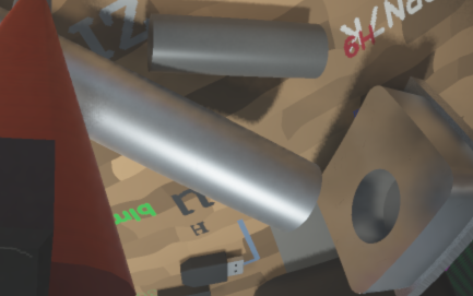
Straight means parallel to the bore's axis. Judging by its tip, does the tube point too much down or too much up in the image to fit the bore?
down
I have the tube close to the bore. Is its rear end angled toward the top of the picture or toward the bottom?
Top
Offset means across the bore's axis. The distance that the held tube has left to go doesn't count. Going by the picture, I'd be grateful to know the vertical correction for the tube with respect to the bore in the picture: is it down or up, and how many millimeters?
Down, 1.4 mm
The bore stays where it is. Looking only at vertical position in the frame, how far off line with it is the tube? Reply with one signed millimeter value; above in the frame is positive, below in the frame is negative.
+1.4 mm
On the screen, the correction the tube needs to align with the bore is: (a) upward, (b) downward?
(b) downward
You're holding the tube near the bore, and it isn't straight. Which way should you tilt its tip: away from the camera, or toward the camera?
away
